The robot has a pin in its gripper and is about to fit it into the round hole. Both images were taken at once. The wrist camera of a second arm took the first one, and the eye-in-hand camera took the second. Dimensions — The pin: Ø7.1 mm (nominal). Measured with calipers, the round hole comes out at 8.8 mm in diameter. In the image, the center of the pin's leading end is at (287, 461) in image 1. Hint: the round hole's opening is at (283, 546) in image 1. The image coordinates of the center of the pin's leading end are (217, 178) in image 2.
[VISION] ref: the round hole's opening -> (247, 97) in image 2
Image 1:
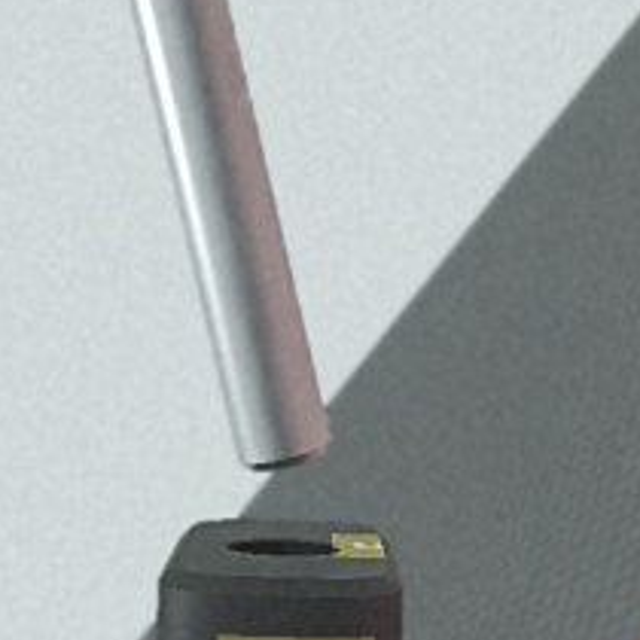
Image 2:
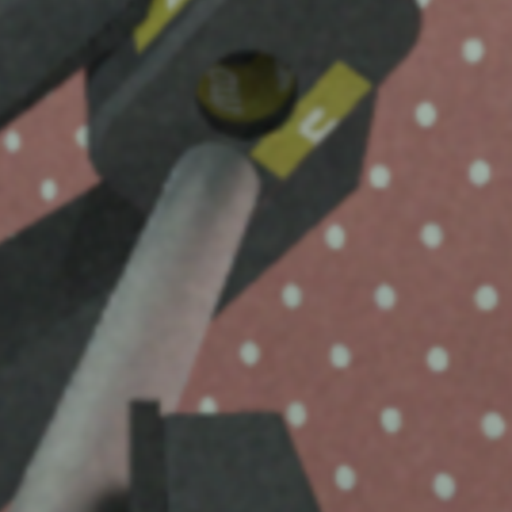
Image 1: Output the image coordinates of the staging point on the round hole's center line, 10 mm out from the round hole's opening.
(287, 414)

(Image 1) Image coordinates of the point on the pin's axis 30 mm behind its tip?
(193, 63)

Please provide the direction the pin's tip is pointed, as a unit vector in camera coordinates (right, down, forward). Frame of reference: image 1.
[0.23, 0.97, 0.02]

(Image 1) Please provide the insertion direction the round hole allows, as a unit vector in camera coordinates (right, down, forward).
[-0.03, 1.00, -0.07]

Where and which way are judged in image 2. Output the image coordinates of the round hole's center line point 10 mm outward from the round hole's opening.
(258, 156)

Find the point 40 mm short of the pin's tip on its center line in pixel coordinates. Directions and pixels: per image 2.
(107, 431)

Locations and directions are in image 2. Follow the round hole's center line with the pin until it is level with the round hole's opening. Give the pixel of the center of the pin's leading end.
(211, 137)

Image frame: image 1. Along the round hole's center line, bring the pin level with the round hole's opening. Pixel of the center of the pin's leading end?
(284, 556)

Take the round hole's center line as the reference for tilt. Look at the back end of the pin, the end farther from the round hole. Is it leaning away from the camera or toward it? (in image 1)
Toward it

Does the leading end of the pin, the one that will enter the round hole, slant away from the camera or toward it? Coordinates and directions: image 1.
away

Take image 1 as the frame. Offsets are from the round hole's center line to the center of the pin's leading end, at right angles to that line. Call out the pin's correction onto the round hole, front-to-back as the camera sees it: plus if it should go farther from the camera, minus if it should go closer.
+4.9 mm

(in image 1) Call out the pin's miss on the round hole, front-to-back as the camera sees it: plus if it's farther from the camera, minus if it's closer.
-4.9 mm

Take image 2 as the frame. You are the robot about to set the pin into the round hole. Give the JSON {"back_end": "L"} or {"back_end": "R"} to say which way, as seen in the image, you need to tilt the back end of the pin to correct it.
{"back_end": "R"}

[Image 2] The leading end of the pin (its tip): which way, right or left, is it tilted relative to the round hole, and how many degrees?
Right, 13°
